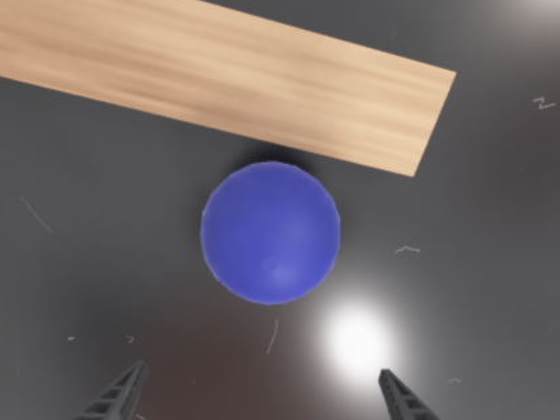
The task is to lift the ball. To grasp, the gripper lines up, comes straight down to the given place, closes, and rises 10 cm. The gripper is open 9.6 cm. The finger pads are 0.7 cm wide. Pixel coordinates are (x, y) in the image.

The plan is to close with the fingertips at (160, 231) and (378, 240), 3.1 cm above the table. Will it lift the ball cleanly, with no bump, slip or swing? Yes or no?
Yes
